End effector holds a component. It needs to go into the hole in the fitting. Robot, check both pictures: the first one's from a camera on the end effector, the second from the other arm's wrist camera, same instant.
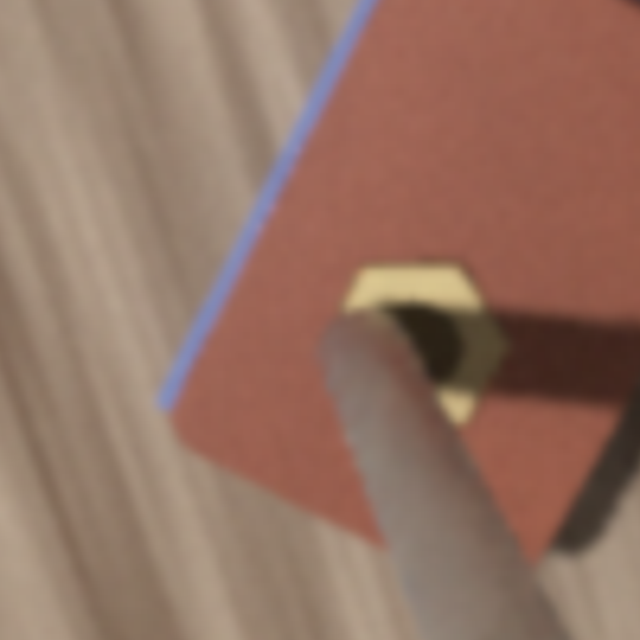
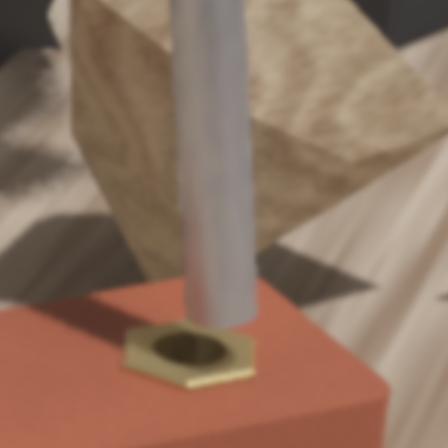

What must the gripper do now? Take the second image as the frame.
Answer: Tilt the component's rear end 7° right and 3° toward the camera, pivoting on its tip. Shift the component 3.0 mm left and 2.7 mm away from the camera. Then push it straight in.
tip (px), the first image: [363, 352]
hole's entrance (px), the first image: [414, 347]
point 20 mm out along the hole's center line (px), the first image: [406, 401]
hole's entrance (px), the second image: [190, 348]
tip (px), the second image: [221, 314]
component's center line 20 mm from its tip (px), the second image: [213, 136]
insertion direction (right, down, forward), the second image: [0.00, 0.85, 0.52]
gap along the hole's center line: 5.7 mm
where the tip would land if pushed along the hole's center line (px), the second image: [216, 362]
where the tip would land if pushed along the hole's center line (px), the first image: [366, 338]

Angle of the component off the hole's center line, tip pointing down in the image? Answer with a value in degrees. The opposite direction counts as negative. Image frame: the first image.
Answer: 1

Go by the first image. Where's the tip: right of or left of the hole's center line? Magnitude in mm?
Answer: left, 4.0 mm

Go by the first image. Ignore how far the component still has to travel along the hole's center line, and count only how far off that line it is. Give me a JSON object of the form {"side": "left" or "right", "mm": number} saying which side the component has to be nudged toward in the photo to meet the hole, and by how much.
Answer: {"side": "right", "mm": 4.0}
